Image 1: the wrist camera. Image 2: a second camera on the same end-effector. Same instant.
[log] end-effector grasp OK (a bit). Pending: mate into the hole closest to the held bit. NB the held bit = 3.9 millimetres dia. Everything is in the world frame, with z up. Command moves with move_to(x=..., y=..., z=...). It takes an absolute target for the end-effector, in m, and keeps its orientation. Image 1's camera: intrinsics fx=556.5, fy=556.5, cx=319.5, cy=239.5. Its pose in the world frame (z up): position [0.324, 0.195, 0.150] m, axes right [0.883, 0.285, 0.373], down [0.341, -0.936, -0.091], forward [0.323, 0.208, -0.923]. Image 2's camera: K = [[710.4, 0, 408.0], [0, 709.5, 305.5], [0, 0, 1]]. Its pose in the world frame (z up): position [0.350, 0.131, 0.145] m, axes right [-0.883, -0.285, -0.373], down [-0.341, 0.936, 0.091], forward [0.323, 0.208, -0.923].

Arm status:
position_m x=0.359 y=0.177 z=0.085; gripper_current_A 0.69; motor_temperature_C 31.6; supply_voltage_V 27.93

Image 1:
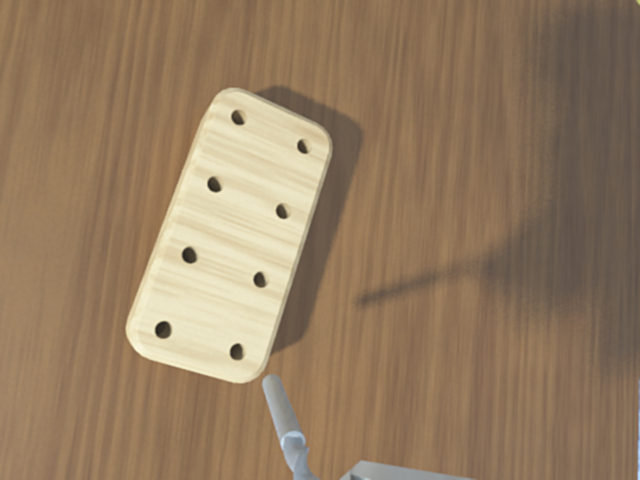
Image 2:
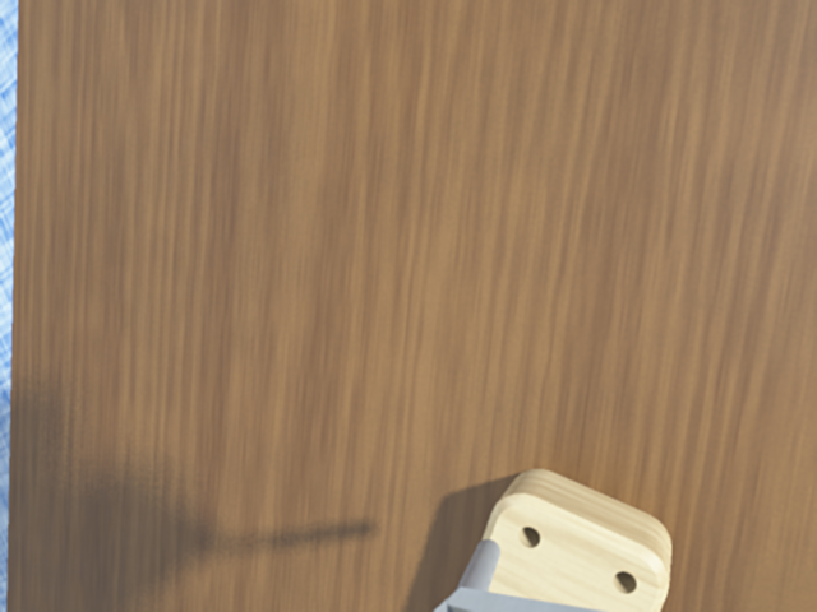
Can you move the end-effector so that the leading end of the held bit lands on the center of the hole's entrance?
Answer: move_to(x=0.355, y=0.181, z=0.067)
